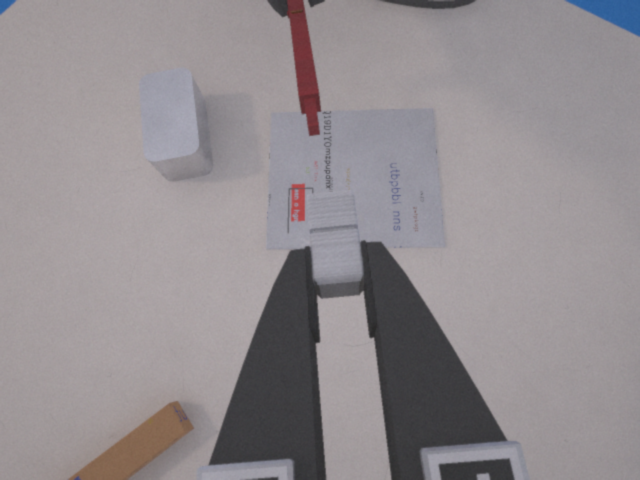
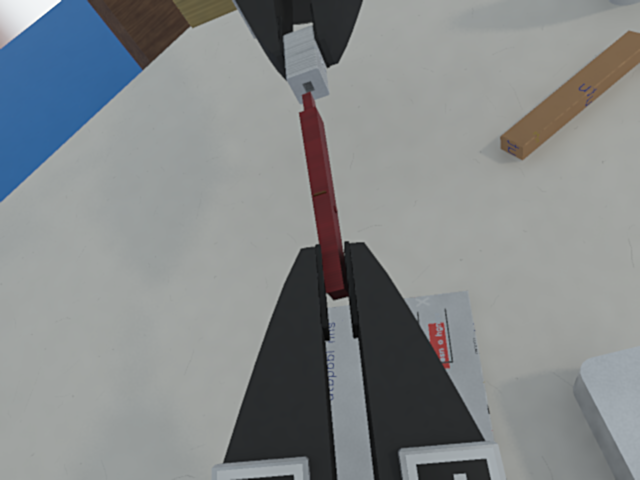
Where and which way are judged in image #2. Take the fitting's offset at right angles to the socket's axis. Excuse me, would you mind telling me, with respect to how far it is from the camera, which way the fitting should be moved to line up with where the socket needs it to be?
Farther from the camera
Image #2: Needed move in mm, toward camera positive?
-11.0 mm
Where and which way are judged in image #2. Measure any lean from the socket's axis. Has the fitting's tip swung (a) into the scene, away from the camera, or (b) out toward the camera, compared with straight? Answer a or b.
a
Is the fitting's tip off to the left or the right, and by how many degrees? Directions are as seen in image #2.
The left, 2°
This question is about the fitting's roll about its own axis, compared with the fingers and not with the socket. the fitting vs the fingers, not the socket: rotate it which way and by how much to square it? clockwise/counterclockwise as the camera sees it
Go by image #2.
clockwise, 15°
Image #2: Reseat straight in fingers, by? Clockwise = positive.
+15°
